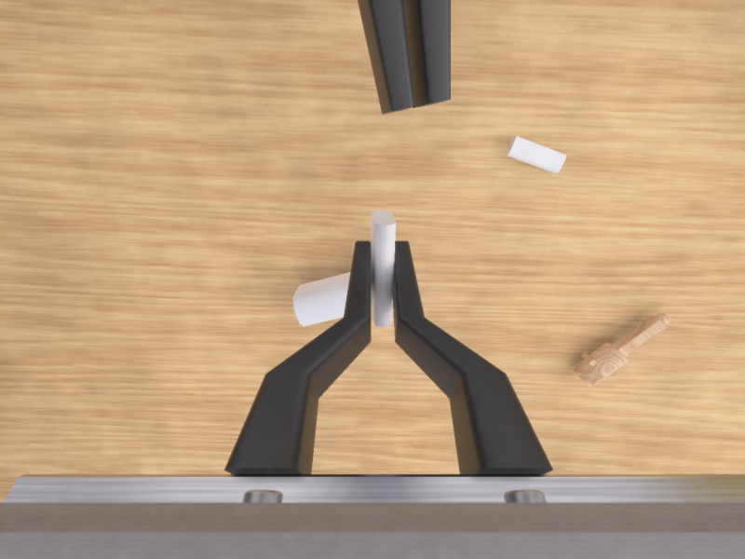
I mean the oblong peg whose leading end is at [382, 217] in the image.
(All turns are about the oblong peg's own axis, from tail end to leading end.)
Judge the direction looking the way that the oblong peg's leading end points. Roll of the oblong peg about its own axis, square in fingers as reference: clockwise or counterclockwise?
Clockwise
